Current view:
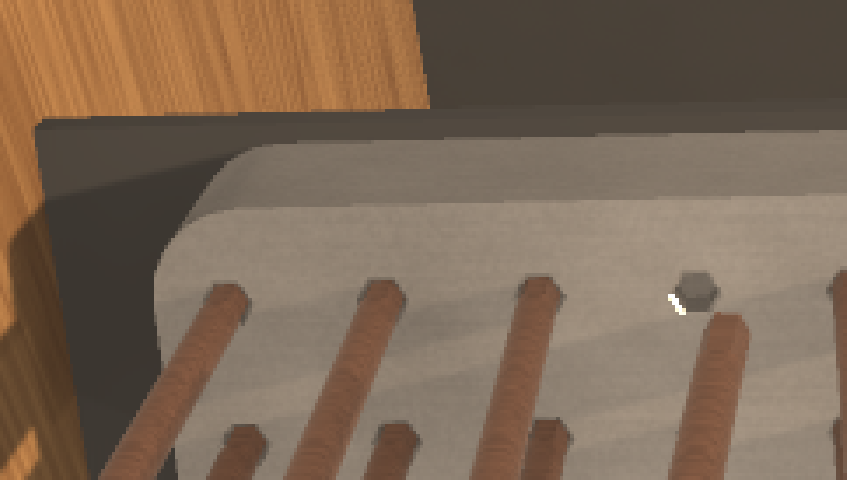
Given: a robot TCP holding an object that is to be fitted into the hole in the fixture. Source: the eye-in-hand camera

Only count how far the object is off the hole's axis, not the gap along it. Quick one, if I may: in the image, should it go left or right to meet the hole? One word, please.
left
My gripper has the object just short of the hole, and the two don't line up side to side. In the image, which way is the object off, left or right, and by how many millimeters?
Right, 3 mm
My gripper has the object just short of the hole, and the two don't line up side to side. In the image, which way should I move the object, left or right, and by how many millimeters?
Left, 3 mm
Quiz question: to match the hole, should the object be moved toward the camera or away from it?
Away from it
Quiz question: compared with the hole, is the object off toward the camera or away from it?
Toward it
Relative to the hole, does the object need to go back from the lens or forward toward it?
Back from the lens, 12 mm.
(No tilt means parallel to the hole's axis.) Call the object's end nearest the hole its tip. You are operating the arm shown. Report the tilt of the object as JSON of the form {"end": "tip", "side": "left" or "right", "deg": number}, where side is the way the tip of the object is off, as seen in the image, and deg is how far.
{"end": "tip", "side": "right", "deg": 3}
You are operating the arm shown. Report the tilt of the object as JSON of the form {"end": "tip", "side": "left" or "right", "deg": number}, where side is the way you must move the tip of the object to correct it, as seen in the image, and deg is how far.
{"end": "tip", "side": "left", "deg": 3}
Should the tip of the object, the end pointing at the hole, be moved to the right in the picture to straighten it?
No
